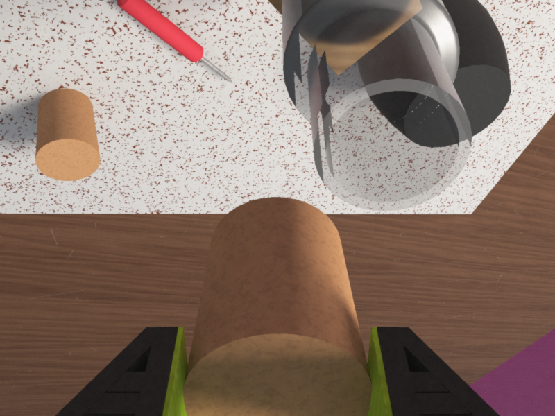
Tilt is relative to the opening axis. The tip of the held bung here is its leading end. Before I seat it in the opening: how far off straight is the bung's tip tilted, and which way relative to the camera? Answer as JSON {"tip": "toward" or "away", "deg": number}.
{"tip": "away", "deg": 2.8}

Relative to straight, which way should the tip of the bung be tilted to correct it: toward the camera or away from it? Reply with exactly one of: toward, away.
toward

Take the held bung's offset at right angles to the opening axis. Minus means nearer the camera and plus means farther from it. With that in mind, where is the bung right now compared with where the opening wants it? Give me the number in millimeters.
+7 mm

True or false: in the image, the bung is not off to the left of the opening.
False

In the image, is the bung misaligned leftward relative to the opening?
Yes

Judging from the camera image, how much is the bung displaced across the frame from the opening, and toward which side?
27 mm toward the left
